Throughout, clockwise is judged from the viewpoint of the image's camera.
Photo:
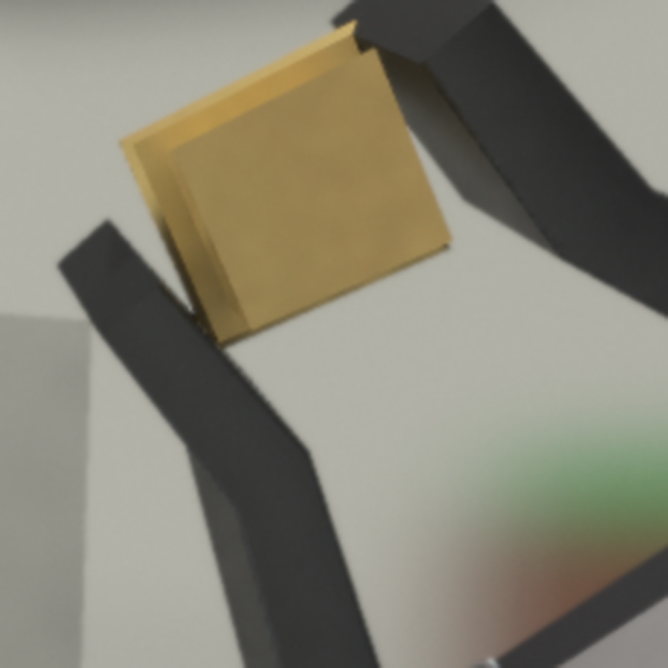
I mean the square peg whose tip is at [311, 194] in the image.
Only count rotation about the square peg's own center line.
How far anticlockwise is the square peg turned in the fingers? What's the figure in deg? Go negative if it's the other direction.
-16
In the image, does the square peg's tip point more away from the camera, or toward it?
toward
